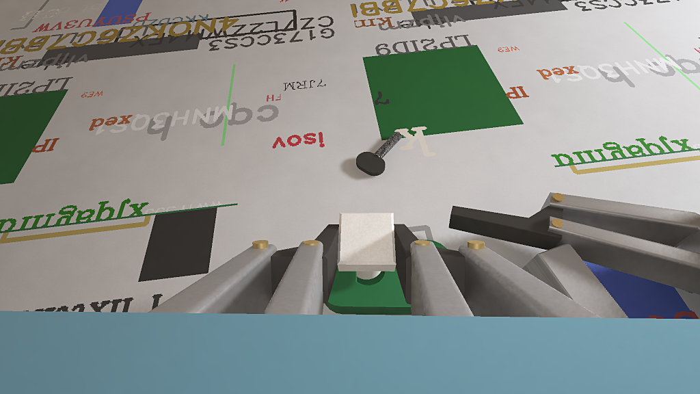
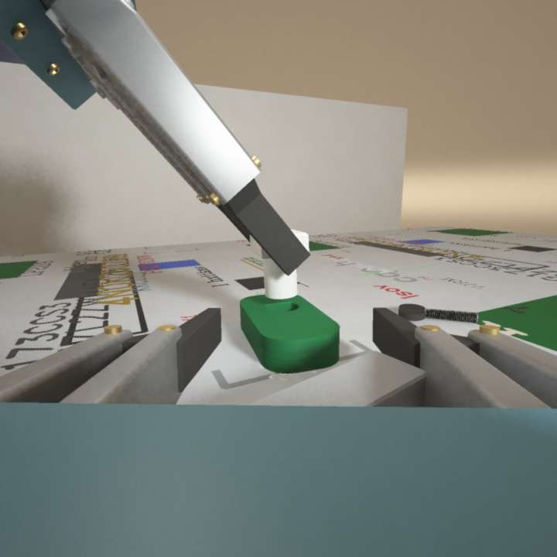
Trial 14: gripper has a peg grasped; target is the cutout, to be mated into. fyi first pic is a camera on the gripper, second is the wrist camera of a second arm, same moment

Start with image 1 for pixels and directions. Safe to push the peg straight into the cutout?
Not yet. Swing the peg's top 3° to the far side, pivoting on its leading end. Then push it straight in.
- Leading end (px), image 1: (366, 262)
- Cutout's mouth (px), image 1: (367, 267)
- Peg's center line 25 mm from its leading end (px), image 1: (366, 241)
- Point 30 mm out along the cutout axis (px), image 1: (367, 239)
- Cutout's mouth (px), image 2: (281, 305)
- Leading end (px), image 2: (281, 294)
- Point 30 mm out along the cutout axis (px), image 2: (280, 245)
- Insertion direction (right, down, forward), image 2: [0.02, 0.97, 0.23]
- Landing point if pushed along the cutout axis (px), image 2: (281, 305)
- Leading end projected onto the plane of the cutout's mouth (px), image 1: (366, 267)
